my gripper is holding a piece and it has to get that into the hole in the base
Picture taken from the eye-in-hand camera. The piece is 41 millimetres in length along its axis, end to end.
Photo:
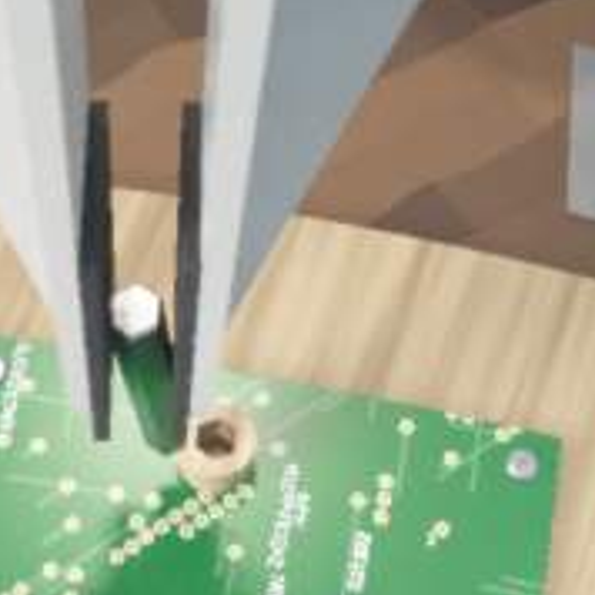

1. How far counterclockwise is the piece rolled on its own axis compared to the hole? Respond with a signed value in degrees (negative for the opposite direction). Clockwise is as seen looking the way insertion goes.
3
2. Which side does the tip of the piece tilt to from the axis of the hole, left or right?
Right
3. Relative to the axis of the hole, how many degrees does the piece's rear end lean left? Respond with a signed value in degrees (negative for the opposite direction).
3
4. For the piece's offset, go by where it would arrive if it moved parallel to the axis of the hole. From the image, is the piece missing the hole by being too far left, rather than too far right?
Yes
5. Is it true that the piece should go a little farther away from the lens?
Yes
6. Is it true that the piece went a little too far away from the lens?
No
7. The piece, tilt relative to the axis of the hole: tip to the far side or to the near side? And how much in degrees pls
2 deg to the far side
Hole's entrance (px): (216, 438)
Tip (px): (167, 436)
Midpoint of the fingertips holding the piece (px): (142, 367)
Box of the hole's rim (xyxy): [194, 417, 237, 459]
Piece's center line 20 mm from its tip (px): (153, 383)
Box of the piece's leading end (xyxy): [146, 415, 188, 457]
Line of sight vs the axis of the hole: 18 deg
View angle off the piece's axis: 17 deg
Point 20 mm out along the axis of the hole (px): (219, 382)
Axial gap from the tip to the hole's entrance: 5 mm
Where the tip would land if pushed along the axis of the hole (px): (168, 449)
